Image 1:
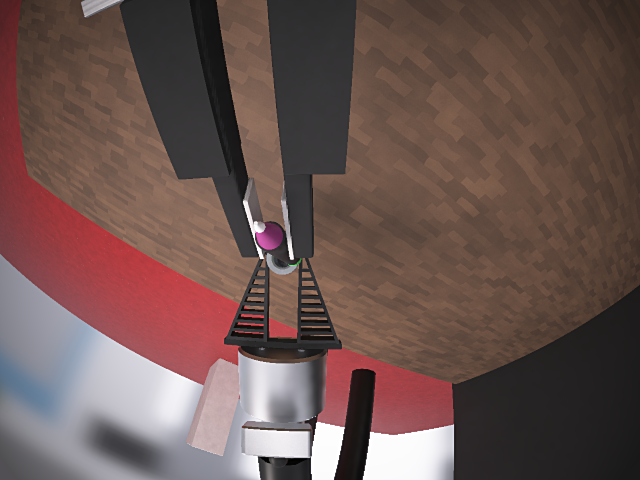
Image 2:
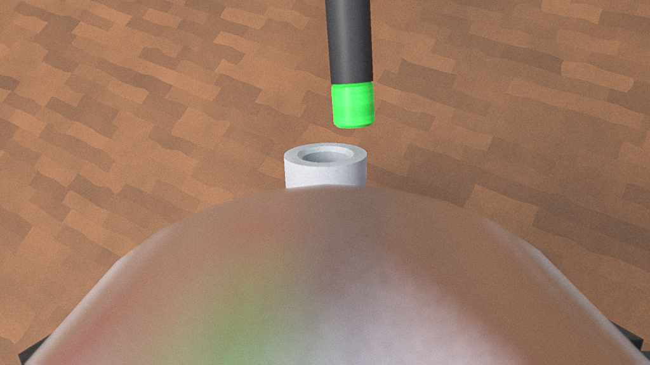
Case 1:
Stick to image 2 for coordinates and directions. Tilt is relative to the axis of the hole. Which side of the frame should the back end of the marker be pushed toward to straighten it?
Right

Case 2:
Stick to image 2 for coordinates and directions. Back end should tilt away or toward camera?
toward

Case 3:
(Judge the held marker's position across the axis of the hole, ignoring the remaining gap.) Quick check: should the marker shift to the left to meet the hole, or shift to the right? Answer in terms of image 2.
It should shift to the left.
